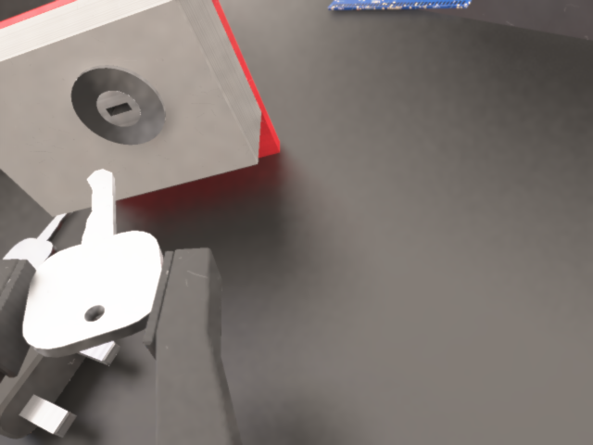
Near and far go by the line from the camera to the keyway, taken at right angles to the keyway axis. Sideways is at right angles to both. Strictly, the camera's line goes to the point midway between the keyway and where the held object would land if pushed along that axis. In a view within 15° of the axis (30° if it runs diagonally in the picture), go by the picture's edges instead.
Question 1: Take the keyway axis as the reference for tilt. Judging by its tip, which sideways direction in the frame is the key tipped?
Left

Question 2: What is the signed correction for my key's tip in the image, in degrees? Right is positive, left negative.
10°

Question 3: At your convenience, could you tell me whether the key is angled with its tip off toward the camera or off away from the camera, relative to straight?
Away

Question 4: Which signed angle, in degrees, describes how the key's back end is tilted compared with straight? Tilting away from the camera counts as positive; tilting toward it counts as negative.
-15°

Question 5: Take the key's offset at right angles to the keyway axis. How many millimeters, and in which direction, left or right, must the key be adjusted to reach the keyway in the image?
2.2 mm, left

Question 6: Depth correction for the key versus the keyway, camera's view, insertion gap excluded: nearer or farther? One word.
nearer

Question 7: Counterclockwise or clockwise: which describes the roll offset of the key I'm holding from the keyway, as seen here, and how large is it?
Clockwise, 13°.

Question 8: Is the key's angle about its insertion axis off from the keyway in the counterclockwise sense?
No.
